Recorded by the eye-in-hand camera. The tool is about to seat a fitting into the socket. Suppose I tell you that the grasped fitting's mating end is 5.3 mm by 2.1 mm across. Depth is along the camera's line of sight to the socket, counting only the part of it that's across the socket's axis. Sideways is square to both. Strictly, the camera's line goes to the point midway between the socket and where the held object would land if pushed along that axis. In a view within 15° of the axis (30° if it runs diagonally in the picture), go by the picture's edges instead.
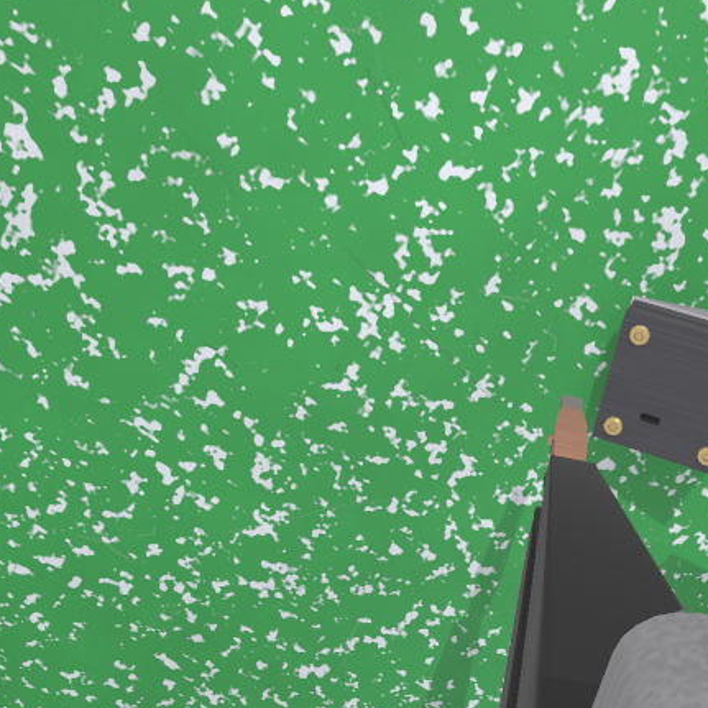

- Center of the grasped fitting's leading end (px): [571, 400]
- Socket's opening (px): [649, 419]
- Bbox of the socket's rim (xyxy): [639, 412, 660, 426]
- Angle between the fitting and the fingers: 5 degrees
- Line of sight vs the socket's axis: 22 degrees
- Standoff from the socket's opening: 27.4 mm
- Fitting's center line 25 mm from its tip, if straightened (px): [543, 437]
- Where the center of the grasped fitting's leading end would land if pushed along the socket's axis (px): [595, 368]
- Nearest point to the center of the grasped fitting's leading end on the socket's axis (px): [633, 457]
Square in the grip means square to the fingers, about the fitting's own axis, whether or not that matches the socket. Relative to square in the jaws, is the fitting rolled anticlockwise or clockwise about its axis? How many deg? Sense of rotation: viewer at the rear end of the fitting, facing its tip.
0 degrees
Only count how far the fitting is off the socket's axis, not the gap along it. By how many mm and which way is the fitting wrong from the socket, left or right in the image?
20.8 mm left
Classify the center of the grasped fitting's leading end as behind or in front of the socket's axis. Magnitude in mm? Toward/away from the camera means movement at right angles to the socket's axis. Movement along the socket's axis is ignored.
In front, 5.4 mm
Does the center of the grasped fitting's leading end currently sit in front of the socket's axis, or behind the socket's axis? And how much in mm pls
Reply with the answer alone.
In front, 5.4 mm
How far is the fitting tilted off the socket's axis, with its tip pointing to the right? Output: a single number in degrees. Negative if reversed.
-13
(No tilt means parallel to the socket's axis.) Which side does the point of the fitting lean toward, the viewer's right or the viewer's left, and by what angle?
The viewer's left, 13°
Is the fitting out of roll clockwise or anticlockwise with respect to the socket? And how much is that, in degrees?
Clockwise, 1 degree
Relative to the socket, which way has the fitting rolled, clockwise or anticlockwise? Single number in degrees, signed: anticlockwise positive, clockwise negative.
-1
